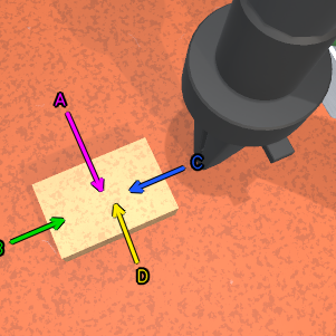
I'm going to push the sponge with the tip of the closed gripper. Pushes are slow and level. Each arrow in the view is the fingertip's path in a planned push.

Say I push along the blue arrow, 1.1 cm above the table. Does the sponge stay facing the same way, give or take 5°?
Yes.

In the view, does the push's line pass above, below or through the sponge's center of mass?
Through it

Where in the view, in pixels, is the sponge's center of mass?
(105, 200)

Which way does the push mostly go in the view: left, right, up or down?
left

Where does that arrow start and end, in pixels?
From (183, 168) to (131, 190)
